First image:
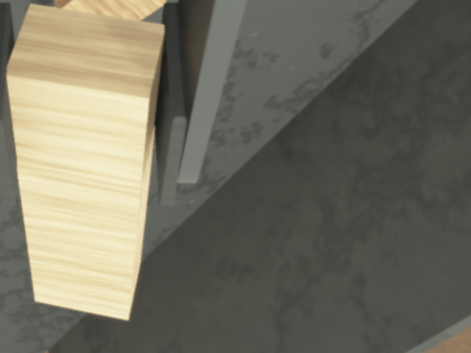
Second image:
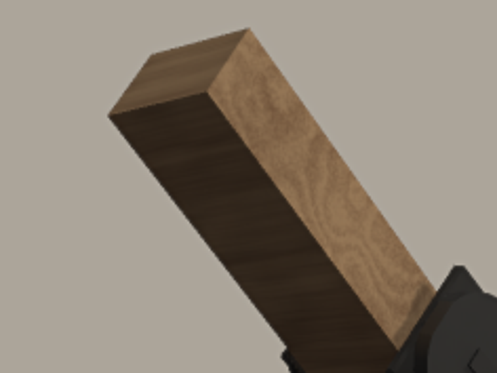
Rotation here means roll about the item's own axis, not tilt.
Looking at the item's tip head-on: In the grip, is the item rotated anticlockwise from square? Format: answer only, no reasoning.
Yes
